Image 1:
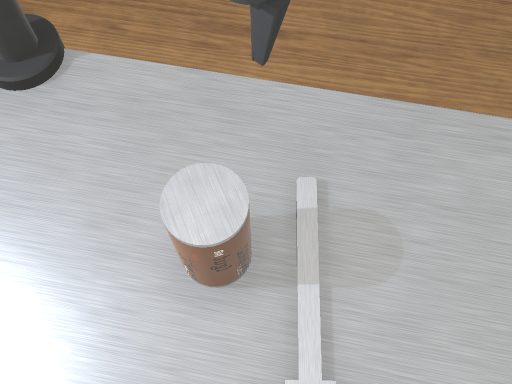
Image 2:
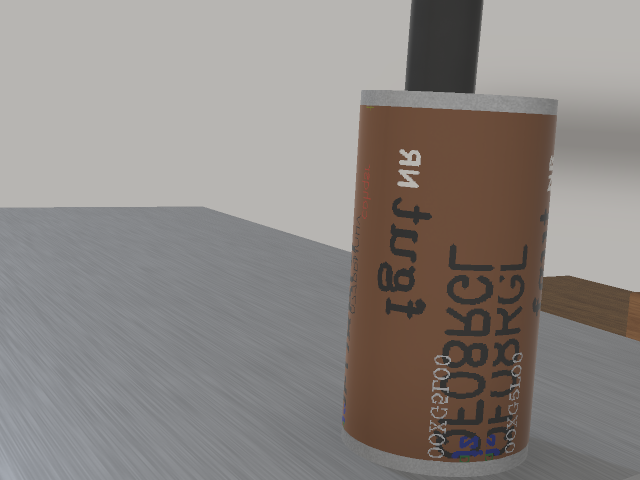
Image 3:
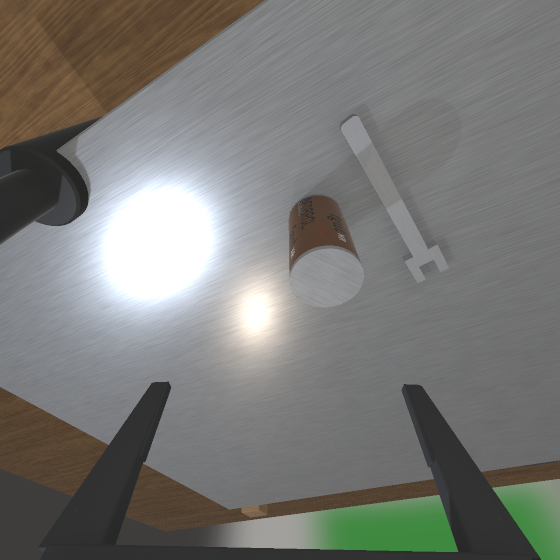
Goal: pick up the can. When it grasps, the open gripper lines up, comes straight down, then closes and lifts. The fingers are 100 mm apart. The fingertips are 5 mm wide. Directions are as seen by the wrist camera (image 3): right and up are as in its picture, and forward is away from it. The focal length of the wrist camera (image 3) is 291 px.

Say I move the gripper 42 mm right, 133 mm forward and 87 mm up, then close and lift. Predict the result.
It slips out as the fingers close.
